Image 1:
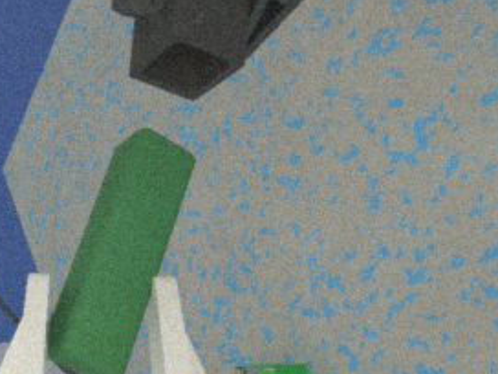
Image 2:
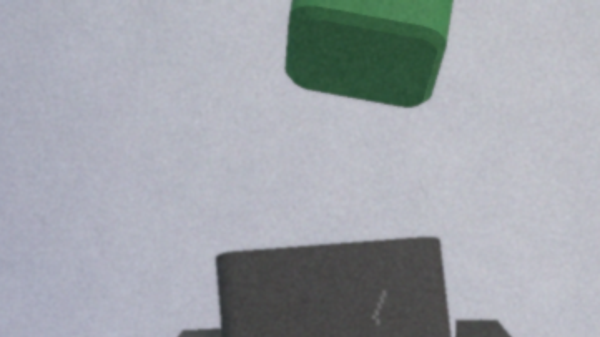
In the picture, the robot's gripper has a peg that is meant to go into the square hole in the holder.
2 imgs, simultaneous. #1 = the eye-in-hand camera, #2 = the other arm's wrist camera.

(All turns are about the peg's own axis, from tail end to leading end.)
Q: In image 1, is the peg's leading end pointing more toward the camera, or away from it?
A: away

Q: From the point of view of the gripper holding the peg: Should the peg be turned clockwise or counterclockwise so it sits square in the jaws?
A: counterclockwise
